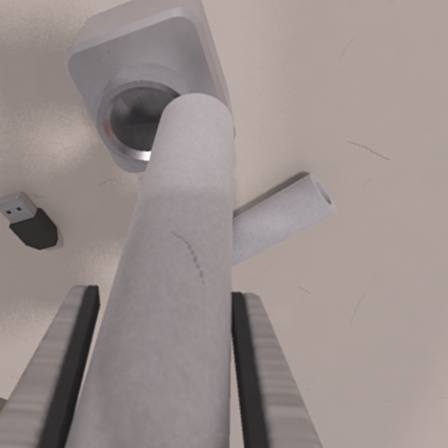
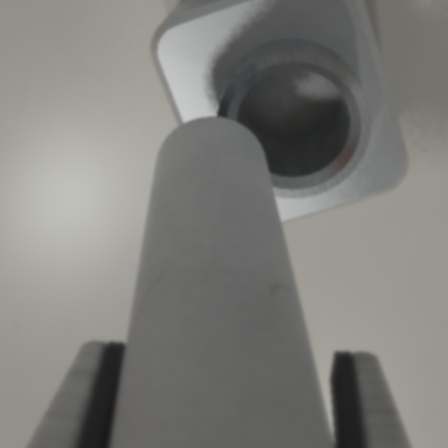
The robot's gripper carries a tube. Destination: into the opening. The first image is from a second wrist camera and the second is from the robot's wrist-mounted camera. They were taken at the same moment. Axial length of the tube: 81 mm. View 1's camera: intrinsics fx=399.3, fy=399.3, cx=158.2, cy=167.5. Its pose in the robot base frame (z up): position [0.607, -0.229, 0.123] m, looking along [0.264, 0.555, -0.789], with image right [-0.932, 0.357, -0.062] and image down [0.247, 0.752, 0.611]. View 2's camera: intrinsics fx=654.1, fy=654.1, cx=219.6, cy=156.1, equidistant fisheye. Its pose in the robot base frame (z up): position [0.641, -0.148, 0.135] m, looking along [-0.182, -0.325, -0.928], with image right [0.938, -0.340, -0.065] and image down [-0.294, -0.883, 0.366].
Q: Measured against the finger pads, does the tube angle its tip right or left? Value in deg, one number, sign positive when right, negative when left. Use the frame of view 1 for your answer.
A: 5

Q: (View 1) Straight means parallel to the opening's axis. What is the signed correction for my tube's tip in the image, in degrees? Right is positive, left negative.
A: -5°

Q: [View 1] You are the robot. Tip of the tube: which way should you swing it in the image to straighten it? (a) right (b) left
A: b

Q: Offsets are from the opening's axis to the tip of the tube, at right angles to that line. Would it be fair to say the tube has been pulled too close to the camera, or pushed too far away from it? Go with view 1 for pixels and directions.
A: pulled

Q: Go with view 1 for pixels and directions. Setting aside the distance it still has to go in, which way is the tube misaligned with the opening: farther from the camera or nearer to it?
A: Nearer

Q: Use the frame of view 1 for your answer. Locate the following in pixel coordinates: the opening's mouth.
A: (145, 125)

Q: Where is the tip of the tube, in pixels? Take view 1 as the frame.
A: (196, 126)

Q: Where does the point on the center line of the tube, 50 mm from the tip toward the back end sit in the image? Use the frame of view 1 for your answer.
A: (167, 321)

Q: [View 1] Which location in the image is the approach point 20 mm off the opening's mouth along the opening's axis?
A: (137, 174)

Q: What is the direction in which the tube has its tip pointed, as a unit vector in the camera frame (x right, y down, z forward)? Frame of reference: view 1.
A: [0.15, -0.61, 0.78]

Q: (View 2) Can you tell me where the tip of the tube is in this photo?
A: (211, 169)

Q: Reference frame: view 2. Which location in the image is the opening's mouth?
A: (293, 127)

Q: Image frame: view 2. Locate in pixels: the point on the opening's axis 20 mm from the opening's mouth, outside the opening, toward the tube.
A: (300, 177)

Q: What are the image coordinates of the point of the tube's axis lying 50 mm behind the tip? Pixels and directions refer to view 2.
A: (219, 391)

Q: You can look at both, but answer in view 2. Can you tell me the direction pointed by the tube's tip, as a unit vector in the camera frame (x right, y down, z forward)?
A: [-0.03, -0.36, 0.93]

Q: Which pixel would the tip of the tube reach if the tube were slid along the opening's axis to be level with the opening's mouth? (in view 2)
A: (214, 152)

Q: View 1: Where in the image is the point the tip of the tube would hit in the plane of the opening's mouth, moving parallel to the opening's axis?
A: (196, 110)

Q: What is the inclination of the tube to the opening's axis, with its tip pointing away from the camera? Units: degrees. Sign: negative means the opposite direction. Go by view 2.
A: 0

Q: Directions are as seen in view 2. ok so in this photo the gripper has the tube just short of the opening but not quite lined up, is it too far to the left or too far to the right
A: too far to the left

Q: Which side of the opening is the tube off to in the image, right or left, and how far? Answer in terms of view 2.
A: Left, 13 mm
